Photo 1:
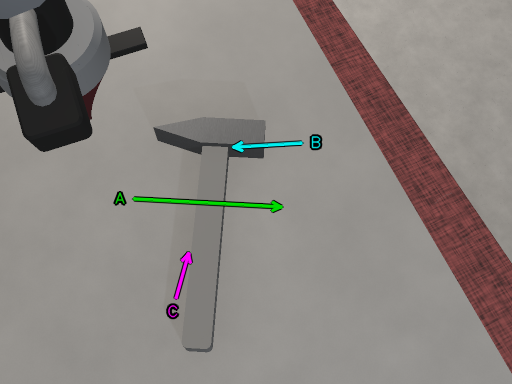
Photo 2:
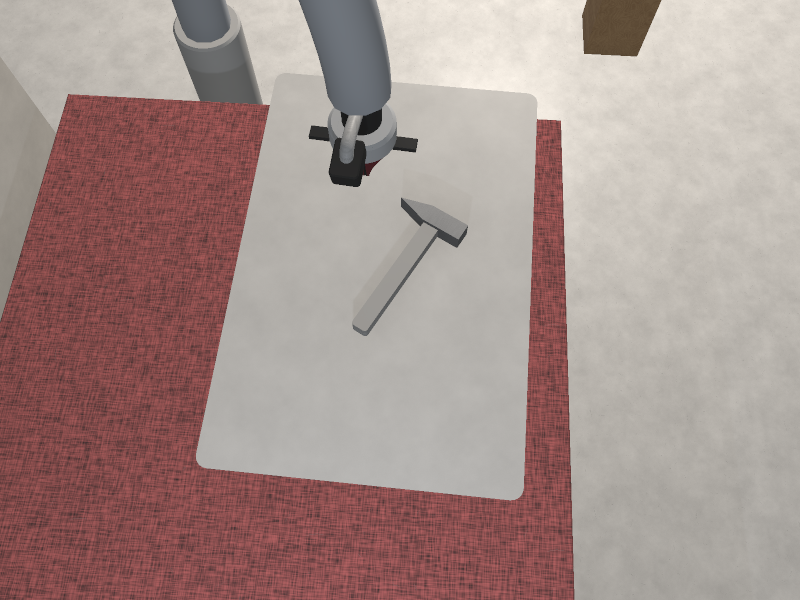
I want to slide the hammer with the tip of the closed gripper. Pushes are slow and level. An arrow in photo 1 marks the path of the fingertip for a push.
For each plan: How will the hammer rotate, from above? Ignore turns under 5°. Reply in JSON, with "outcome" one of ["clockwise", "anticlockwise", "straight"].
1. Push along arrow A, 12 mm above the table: {"outcome": "anticlockwise"}
